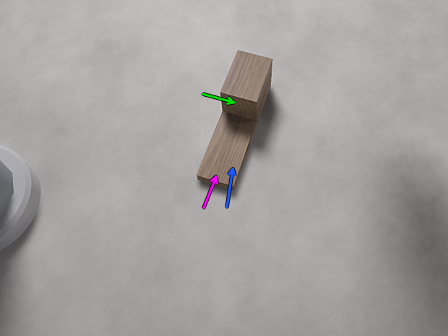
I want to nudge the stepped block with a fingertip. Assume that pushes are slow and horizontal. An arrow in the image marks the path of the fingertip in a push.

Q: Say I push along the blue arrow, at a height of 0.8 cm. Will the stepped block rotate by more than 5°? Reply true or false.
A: false
